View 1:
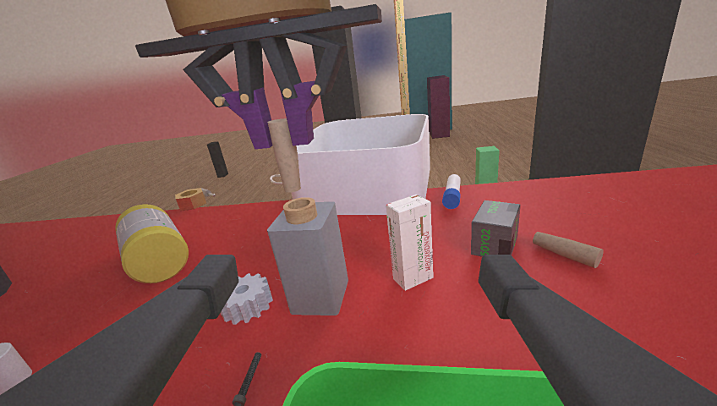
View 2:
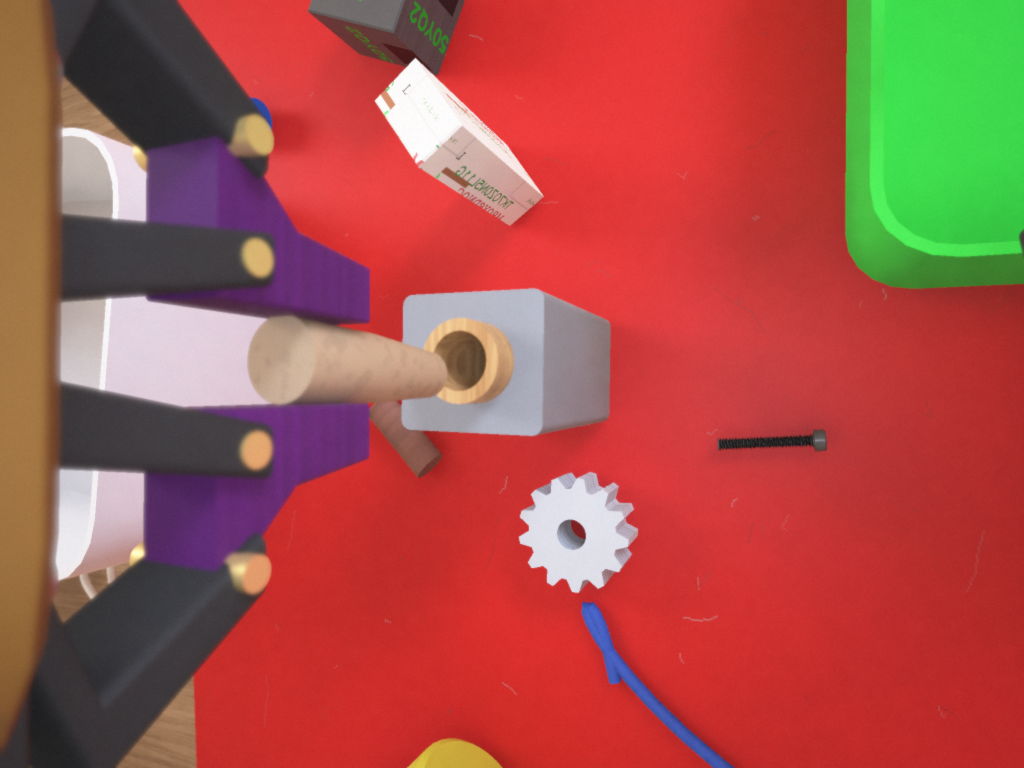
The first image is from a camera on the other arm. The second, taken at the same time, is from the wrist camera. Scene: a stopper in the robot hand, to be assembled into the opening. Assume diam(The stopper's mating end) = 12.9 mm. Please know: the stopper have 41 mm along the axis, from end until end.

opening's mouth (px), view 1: (299, 203)
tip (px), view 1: (292, 189)
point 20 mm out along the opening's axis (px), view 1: (292, 173)
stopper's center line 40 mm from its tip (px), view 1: (280, 122)
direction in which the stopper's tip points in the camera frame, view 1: [0.09, 0.91, 0.40]
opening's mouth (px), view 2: (458, 360)
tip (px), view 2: (427, 374)
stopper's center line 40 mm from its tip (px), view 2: (286, 359)
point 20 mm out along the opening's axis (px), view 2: (410, 356)
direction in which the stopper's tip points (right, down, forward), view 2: [0.41, 0.04, 0.91]
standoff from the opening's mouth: 9 mm
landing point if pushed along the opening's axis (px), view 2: (446, 375)
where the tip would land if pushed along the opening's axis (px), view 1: (295, 202)
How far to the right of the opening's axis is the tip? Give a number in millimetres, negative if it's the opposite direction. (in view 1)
-2
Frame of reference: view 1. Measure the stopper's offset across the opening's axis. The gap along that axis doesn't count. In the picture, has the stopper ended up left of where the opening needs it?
Yes
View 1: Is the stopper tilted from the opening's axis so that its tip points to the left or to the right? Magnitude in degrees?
left, 2°
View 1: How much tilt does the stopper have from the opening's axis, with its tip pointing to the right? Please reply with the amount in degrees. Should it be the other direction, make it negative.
-2
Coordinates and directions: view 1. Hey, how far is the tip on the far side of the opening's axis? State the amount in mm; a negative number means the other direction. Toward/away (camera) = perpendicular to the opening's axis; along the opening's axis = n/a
+4
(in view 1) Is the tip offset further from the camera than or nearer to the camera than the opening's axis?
further
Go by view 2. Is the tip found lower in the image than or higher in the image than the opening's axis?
lower
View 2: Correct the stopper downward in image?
No
